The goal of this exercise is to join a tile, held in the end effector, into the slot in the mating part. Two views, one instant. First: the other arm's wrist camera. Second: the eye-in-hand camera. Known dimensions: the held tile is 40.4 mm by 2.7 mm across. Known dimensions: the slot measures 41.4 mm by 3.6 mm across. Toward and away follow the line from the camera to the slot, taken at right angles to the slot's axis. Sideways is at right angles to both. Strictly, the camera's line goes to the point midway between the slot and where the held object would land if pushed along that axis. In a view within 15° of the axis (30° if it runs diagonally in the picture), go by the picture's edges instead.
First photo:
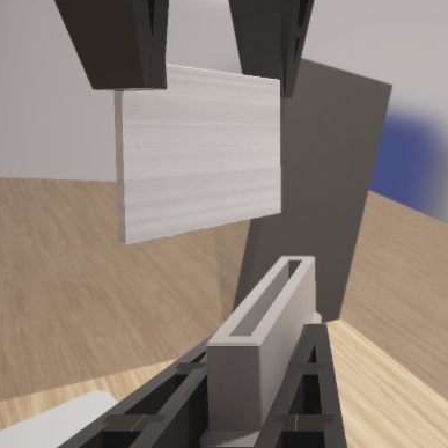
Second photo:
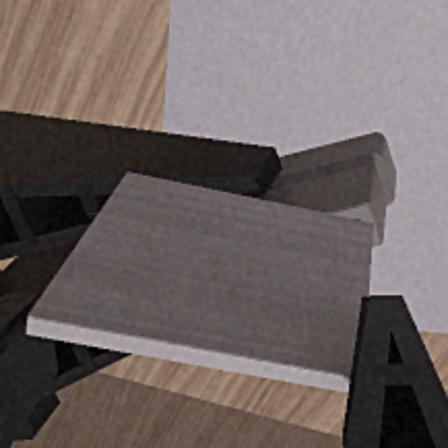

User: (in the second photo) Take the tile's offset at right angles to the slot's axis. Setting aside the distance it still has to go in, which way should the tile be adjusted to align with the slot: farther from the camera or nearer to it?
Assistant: Farther
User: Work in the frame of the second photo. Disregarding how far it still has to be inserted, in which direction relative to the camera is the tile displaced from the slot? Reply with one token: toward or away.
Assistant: toward
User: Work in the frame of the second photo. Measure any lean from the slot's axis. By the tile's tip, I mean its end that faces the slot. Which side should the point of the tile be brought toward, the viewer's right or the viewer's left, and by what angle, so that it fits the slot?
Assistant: The viewer's right, 1.7°
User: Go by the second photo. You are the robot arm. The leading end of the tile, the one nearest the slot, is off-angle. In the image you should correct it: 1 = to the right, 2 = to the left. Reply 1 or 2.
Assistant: 1
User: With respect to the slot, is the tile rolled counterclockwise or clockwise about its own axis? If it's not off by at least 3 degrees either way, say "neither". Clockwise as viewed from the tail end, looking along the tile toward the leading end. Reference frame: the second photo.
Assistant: Clockwise
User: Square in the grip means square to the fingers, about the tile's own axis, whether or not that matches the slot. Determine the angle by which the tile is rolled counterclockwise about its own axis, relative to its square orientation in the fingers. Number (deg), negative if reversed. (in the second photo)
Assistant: -14.1
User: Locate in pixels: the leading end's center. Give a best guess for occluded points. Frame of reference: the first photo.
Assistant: (212, 225)
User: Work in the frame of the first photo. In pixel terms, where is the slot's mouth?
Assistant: (273, 289)
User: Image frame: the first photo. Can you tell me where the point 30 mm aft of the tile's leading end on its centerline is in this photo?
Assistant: (210, 95)
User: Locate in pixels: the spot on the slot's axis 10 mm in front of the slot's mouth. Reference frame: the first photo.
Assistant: (271, 244)
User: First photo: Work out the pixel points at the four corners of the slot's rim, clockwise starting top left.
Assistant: (288, 259), (302, 259), (248, 335), (227, 335)
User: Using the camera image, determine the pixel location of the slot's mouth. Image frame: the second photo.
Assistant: (254, 254)
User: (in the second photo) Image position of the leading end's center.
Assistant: (251, 204)
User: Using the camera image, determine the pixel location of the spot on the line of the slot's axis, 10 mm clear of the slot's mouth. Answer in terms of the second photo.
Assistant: (242, 288)
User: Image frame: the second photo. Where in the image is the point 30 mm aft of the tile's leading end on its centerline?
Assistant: (208, 326)
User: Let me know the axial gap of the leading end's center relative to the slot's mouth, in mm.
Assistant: 12 mm
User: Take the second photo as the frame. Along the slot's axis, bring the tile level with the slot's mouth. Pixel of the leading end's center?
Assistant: (266, 169)
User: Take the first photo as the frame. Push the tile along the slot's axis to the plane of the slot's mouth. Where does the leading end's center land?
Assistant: (214, 276)
